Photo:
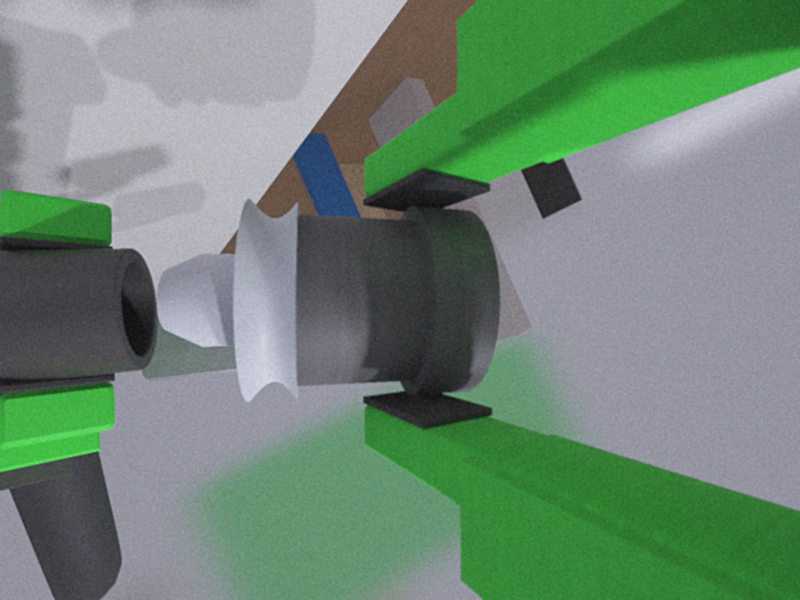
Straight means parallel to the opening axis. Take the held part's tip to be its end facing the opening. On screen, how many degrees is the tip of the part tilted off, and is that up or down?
4°, up

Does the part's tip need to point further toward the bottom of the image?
Yes

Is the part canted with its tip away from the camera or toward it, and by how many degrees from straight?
Tip away from the camera, 5°

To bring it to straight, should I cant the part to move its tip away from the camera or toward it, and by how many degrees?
Tip toward the camera, 5°

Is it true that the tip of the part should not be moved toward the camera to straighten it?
No

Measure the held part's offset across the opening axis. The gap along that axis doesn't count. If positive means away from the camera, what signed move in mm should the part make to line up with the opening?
+6.3 mm

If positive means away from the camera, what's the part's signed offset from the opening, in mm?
-6.3 mm

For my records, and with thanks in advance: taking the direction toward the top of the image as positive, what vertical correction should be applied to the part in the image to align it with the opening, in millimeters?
-2.1 mm
